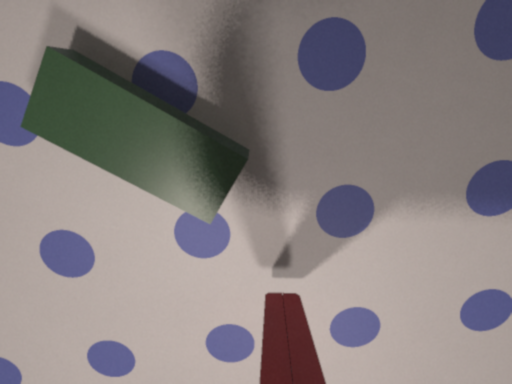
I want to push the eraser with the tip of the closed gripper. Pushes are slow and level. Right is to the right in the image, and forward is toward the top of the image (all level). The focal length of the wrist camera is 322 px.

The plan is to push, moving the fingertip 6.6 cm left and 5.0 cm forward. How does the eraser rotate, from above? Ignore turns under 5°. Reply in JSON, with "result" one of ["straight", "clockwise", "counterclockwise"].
{"result": "straight"}

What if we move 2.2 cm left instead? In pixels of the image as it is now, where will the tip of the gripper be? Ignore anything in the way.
(217, 296)
